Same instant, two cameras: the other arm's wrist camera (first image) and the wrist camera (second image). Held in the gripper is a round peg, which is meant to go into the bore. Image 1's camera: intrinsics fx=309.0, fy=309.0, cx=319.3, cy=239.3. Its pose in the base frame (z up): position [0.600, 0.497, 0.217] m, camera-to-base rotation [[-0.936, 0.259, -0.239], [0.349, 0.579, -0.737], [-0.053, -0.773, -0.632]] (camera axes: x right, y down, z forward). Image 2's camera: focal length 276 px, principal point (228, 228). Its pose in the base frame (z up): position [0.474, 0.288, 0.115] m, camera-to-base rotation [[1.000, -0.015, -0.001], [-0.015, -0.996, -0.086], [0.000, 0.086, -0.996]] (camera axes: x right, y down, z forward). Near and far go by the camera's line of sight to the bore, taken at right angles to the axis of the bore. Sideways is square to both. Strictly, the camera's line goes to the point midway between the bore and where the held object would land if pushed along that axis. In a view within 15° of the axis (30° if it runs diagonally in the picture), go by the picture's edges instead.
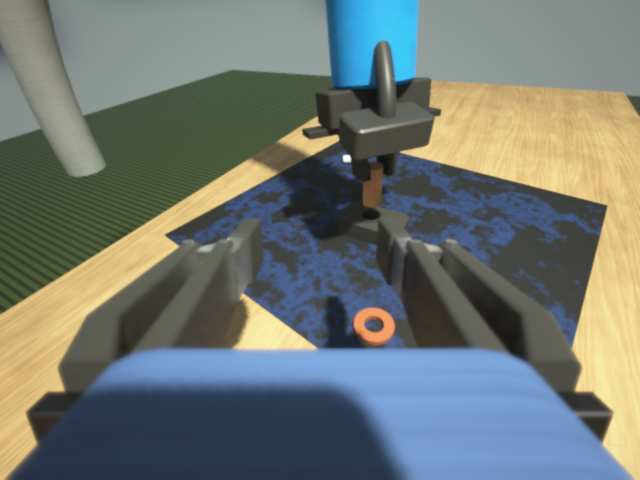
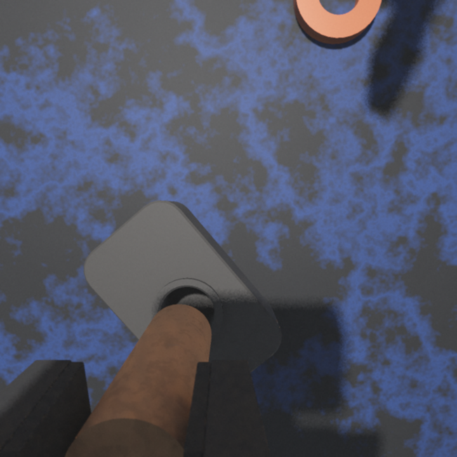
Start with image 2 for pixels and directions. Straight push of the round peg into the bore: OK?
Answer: Yes. It's lined up and straight, so guide it straight in.
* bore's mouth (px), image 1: (371, 214)
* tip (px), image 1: (371, 202)
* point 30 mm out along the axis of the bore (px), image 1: (372, 190)
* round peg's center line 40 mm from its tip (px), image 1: (373, 168)
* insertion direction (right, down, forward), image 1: [0.05, 0.77, 0.63]
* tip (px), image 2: (179, 334)
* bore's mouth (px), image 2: (187, 314)
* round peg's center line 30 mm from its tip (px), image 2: (151, 411)
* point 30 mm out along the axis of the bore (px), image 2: (168, 362)
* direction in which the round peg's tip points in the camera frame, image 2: [0.00, -0.10, 1.00]
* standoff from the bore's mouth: 16 mm
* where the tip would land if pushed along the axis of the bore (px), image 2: (187, 314)
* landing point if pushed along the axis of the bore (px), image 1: (370, 214)
